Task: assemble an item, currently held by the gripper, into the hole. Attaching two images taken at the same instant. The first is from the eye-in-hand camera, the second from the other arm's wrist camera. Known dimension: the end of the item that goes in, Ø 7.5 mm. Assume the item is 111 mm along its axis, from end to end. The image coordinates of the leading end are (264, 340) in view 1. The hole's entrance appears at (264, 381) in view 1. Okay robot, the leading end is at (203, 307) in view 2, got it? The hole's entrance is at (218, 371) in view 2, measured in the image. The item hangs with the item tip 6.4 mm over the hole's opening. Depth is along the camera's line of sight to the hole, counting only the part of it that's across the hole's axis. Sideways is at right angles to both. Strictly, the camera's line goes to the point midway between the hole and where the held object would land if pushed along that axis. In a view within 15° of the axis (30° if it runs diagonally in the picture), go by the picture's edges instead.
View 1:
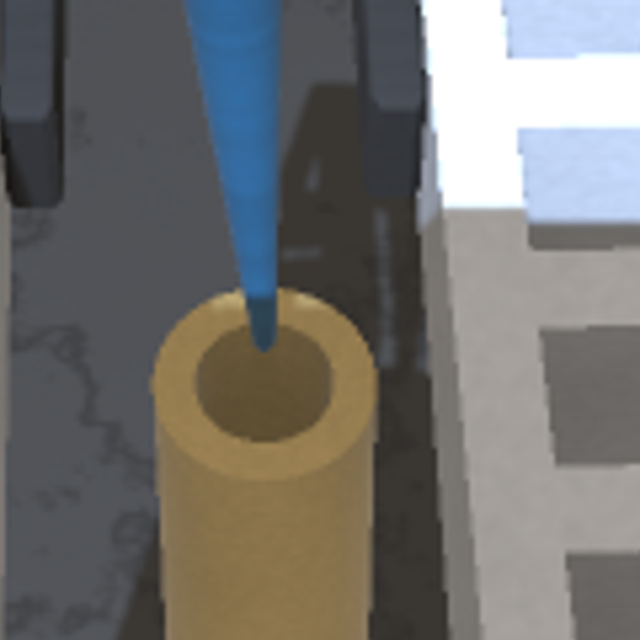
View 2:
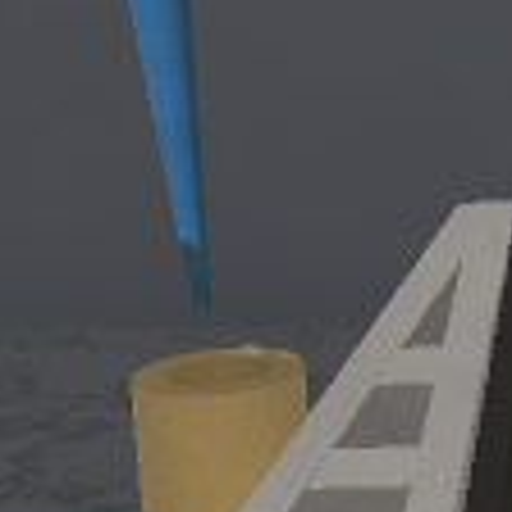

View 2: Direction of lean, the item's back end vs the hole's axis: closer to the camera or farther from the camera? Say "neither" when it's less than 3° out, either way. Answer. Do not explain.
neither
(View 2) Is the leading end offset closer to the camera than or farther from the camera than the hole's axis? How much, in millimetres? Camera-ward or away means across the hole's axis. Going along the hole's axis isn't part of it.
closer, 1.0 mm
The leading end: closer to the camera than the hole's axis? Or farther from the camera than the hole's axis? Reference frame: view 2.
closer
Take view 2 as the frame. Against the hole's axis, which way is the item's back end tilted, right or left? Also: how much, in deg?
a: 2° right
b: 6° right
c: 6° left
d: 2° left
d
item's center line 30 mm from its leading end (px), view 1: (237, 38)
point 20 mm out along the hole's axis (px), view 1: (262, 193)
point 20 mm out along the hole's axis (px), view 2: (199, 159)
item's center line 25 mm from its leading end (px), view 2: (165, 34)
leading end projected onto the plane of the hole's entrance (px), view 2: (209, 375)
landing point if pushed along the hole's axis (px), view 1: (265, 398)
